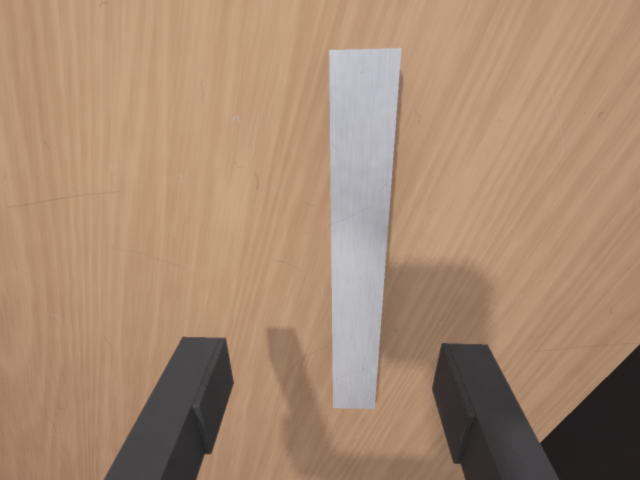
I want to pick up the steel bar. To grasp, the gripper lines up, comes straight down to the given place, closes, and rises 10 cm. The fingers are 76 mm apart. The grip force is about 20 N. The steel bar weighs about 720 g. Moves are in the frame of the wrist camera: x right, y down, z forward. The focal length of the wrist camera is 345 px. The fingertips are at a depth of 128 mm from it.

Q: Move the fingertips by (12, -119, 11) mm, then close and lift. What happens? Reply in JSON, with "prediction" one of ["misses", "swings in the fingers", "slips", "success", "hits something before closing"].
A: {"prediction": "swings in the fingers"}

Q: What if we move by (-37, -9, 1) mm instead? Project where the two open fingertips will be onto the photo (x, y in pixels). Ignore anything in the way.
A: (133, 335) and (335, 340)

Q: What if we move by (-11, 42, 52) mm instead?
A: (235, 405) and (380, 409)

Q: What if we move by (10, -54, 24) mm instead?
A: (266, 220) and (439, 222)

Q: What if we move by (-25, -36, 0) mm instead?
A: (163, 263) and (367, 267)

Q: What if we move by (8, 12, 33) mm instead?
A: (266, 361) and (429, 366)

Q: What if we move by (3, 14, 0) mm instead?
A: (239, 397) and (445, 403)

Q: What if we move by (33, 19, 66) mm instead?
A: (318, 352) and (455, 356)

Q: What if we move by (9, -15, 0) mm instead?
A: (253, 320) and (459, 324)
